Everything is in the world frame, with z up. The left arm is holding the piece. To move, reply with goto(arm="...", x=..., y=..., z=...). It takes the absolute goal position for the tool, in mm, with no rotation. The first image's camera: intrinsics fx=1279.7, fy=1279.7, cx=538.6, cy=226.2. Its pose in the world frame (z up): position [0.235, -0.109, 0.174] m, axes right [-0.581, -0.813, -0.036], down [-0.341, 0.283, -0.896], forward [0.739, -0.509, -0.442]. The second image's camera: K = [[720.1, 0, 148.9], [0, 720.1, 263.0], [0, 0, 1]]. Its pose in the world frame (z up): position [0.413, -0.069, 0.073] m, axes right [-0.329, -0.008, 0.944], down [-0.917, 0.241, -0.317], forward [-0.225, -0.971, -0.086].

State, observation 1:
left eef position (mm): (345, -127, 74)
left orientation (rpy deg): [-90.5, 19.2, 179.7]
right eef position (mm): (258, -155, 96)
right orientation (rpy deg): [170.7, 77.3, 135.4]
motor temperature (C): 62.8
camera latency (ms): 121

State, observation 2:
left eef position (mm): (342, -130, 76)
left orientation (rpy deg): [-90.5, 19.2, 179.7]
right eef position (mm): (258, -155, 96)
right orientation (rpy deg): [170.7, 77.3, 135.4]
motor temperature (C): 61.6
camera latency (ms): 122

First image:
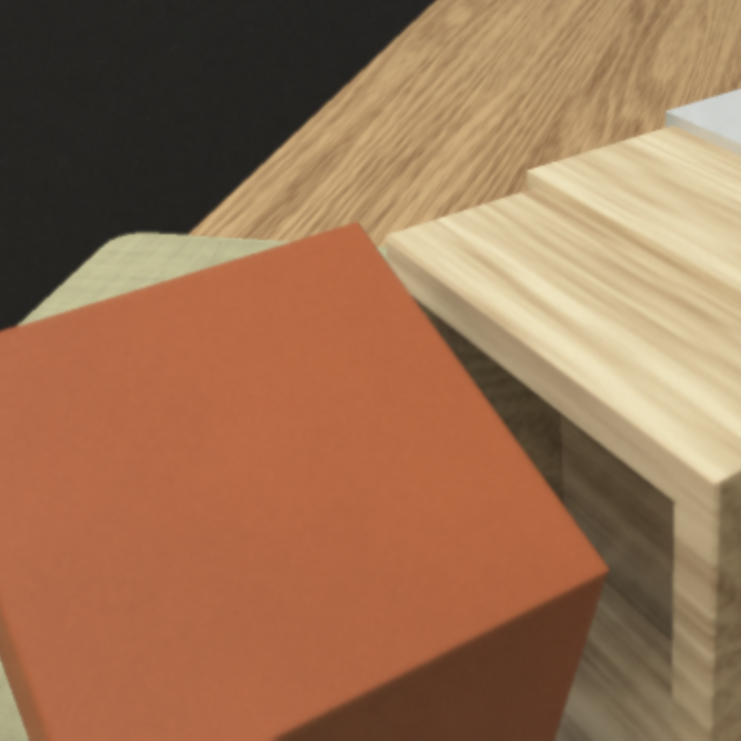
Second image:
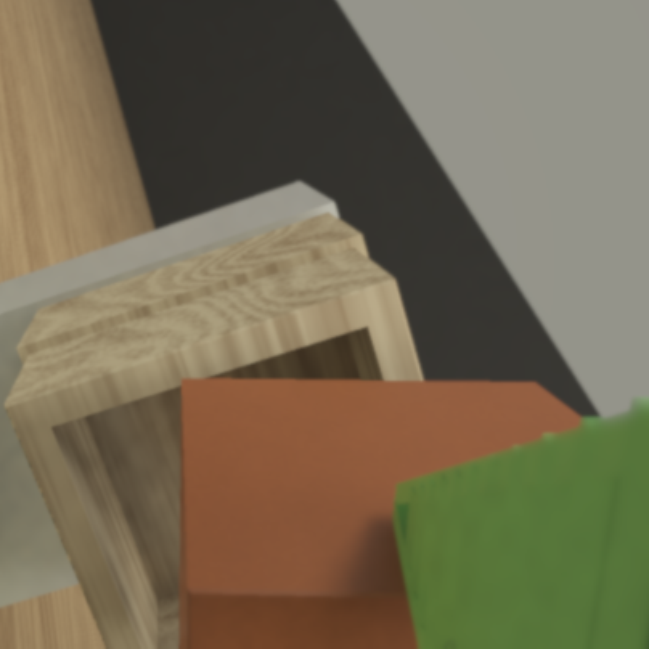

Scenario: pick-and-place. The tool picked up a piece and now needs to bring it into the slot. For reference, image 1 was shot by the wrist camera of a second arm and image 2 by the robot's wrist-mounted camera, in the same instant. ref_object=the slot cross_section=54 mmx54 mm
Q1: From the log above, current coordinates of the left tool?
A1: (342, -130, 76)

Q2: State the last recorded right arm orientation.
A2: [170.7, 77.3, 135.4]

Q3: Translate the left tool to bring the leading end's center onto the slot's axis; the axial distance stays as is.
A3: goto(arm="left", x=342, y=-130, z=63)

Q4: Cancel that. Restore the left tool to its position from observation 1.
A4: goto(arm="left", x=345, y=-127, z=74)

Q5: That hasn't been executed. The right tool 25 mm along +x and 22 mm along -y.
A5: goto(arm="right", x=283, y=-177, z=96)
